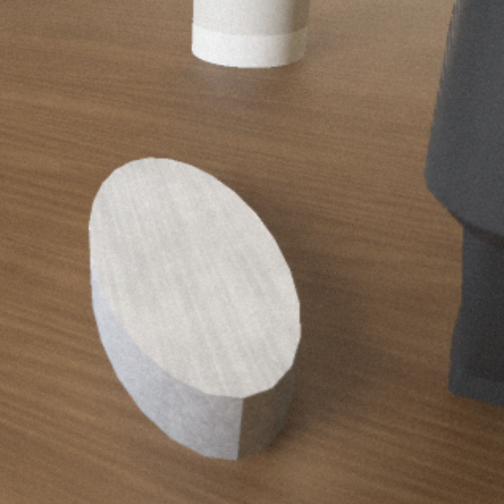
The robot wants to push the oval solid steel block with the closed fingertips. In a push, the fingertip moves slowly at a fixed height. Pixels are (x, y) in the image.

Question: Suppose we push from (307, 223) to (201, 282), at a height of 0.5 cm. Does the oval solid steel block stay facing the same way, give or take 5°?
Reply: Yes.
